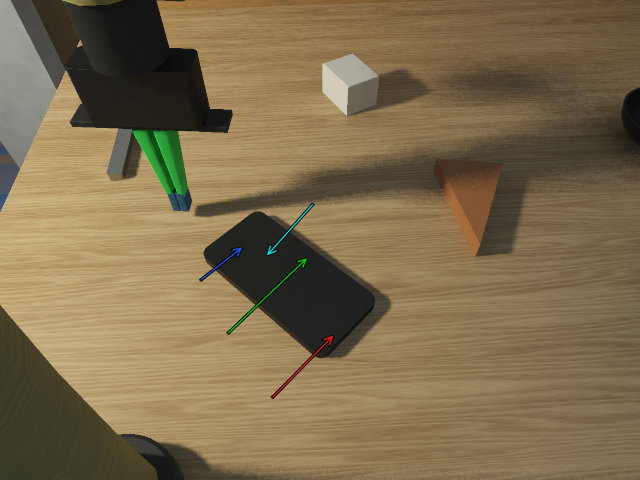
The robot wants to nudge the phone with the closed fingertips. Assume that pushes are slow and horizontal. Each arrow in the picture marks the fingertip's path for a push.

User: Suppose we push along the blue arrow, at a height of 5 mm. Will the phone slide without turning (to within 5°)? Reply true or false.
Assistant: false
